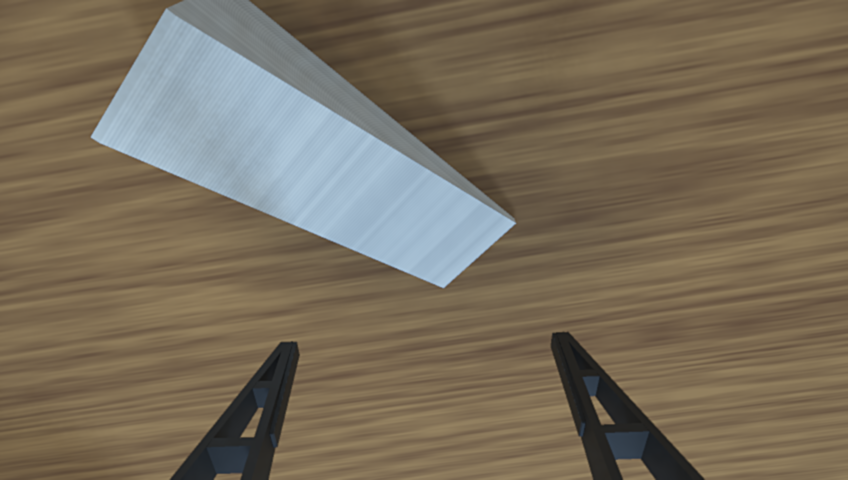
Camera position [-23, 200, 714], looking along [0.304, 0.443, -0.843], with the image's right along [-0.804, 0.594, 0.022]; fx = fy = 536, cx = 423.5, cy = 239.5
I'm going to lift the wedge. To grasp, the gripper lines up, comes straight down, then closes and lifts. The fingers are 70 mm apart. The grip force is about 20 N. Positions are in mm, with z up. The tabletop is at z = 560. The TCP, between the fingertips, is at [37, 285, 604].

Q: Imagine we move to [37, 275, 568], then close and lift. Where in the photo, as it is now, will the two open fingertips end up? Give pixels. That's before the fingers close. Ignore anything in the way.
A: [296, 251] and [511, 243]

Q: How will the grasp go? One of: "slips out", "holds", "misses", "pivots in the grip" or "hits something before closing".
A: slips out

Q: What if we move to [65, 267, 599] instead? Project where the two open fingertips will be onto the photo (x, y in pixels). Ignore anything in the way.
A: [184, 343] and [429, 334]

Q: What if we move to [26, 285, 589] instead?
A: [333, 296] and [570, 288]
